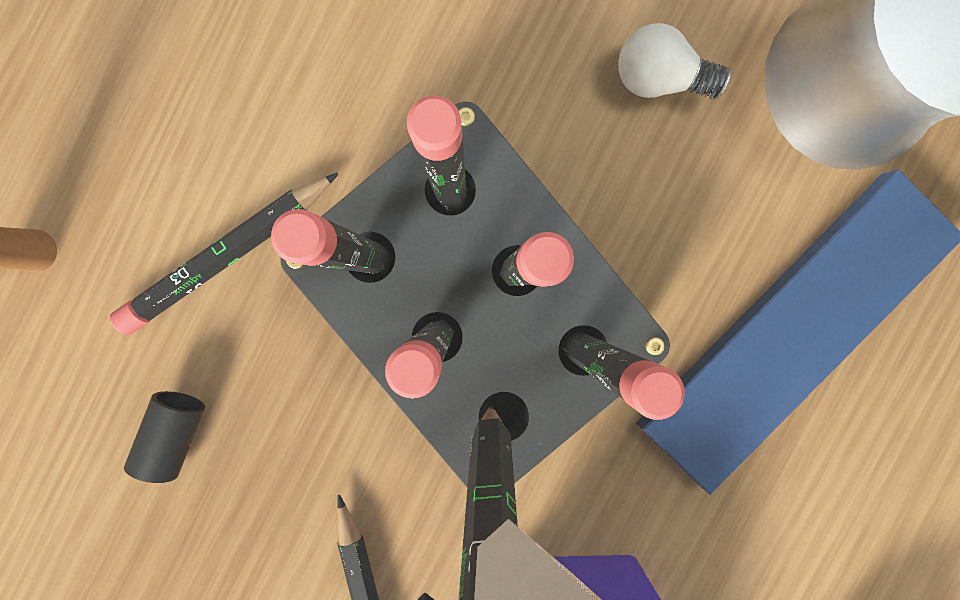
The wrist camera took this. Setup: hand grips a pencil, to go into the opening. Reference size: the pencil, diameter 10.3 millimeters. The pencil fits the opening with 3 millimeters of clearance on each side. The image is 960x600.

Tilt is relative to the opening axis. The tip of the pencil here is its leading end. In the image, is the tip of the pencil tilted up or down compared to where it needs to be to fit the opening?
up
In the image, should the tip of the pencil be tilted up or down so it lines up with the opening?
down
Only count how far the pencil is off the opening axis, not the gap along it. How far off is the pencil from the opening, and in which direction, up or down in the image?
6.1 mm up
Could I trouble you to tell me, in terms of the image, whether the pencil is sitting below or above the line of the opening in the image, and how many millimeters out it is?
Above, 6.1 mm
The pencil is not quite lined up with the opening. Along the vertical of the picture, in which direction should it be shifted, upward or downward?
Downward
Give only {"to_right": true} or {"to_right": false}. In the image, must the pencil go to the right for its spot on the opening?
{"to_right": true}
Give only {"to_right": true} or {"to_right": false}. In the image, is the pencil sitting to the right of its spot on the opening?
{"to_right": false}
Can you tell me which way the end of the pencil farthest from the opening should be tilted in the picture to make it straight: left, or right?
Right
